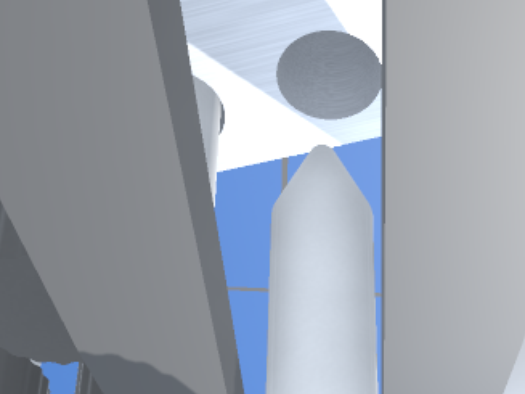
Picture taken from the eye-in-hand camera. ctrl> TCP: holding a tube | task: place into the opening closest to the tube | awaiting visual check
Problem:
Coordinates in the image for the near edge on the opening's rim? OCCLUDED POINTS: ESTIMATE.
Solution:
[329, 30]
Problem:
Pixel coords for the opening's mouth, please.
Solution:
[329, 76]
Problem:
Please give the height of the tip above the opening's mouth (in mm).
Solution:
11.9 mm
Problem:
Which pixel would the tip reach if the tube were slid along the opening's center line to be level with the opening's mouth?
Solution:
[322, 101]
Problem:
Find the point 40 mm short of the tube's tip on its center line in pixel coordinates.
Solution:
[322, 360]
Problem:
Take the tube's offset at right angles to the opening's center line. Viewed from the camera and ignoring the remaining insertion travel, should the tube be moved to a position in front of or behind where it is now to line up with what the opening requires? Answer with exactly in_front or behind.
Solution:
in_front
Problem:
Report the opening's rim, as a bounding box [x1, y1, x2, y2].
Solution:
[276, 30, 382, 119]
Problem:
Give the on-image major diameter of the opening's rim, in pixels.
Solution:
106 px
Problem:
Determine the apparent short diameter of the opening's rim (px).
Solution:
89 px
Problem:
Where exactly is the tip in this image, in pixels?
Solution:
[322, 153]
